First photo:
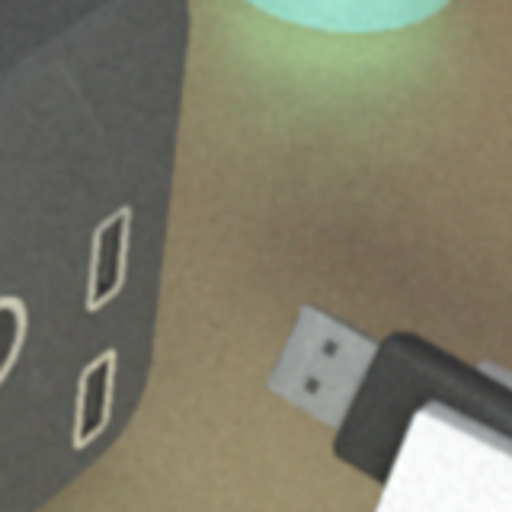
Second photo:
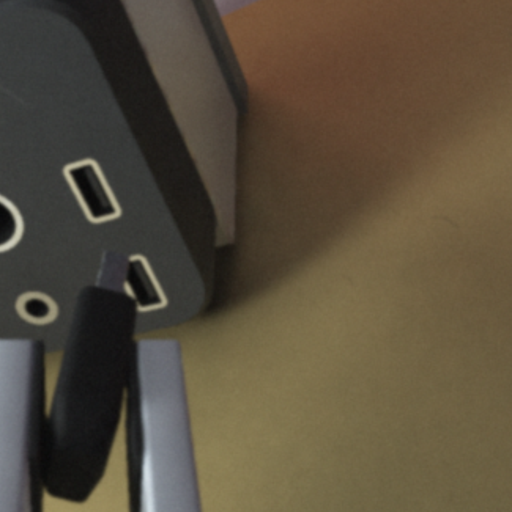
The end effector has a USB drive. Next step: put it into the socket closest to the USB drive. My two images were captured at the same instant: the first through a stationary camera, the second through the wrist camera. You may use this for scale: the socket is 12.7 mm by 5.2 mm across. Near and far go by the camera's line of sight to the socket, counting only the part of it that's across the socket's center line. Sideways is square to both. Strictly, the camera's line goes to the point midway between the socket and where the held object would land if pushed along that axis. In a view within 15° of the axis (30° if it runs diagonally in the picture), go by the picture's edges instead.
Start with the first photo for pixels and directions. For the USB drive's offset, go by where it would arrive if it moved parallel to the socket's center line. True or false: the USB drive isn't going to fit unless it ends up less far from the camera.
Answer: True
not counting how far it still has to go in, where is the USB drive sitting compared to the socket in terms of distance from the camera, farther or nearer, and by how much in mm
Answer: farther, 6.7 mm
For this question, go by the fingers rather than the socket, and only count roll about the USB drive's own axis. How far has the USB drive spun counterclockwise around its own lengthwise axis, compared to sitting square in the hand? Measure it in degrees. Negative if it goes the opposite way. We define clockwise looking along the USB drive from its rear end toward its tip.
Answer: -10
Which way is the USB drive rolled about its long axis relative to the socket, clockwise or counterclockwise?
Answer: Clockwise
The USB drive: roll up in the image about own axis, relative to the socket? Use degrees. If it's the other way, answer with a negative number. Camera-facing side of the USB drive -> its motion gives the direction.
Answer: 34
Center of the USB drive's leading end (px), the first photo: (291, 345)
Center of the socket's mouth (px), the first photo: (108, 259)
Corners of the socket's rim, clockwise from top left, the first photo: (99, 231), (124, 212), (117, 286), (92, 305)
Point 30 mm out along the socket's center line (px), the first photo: (298, 372)
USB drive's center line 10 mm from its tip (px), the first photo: (357, 384)
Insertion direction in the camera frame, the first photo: [-0.72, -0.40, 0.56]
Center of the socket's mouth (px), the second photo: (92, 191)
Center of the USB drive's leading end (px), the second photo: (111, 277)
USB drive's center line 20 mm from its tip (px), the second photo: (93, 363)
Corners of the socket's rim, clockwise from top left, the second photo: (67, 169), (91, 162), (116, 212), (93, 219)
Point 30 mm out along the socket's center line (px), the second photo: (65, 292)
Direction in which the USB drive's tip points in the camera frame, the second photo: [0.16, -0.51, 0.85]
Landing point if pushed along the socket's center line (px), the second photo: (128, 195)
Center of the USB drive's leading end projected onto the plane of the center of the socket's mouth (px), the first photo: (137, 254)
